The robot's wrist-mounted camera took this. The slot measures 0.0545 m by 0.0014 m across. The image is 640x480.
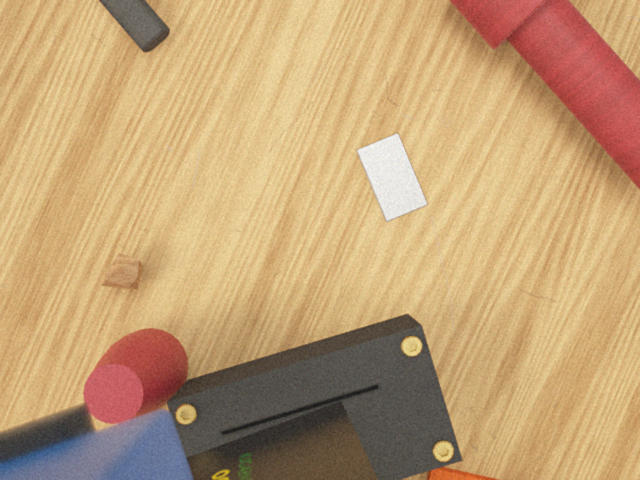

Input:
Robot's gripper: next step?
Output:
Tilt the held plastic card's tail end 5 degrees left, pivoting on its tip. Twist it 2 degrees clockwise, as seen from its tail end. Move the held plastic card 12 mm right and 3 mm up in the image. Then push it straight in.
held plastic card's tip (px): (260, 431)
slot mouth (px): (300, 410)
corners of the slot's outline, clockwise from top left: (223, 431), (375, 385), (376, 389), (225, 435)
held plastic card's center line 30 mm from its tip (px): (261, 467)
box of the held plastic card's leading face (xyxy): [181, 402, 337, 461]
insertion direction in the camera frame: [0.00, 0.00, 1.00]
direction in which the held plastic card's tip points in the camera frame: [-0.10, -0.03, 0.99]
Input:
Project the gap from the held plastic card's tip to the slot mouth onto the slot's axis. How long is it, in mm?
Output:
Can't tell exactly from nearly end-on: roughly 0 to 19 mm. A look from the side would help.
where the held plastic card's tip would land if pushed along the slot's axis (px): (264, 420)
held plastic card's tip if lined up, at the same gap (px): (298, 421)
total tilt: 6 degrees
